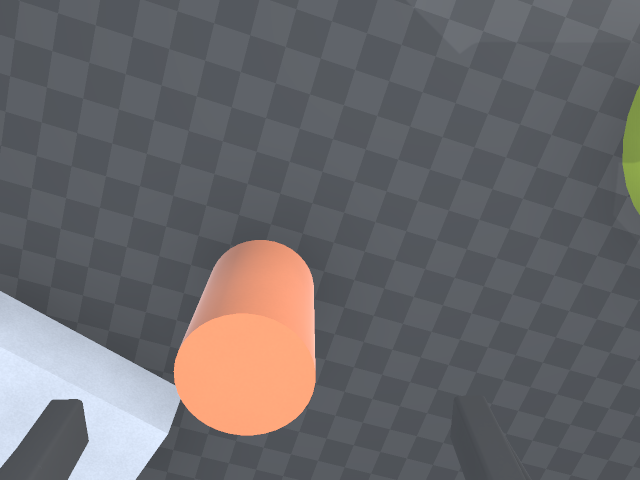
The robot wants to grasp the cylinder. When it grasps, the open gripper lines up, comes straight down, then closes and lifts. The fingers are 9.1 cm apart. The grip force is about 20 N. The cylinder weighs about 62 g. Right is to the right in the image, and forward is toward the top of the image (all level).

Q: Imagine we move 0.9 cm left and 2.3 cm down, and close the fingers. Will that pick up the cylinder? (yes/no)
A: yes

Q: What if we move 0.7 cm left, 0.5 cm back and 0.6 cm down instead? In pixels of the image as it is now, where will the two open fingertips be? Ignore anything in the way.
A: [69, 422] and [416, 418]

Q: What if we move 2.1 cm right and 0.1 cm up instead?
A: [170, 423] and [536, 420]

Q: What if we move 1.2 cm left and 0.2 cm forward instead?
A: [35, 415] and [402, 411]

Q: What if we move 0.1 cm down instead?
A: [87, 419] and [450, 416]
